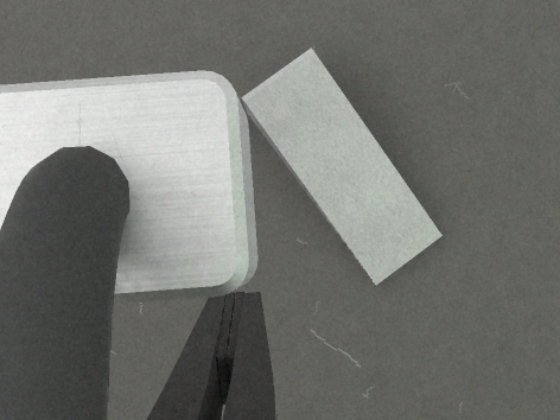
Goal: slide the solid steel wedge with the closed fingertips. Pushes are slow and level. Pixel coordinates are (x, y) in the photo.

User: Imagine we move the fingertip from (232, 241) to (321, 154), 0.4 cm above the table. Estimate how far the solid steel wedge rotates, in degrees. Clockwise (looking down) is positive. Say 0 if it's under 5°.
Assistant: 0
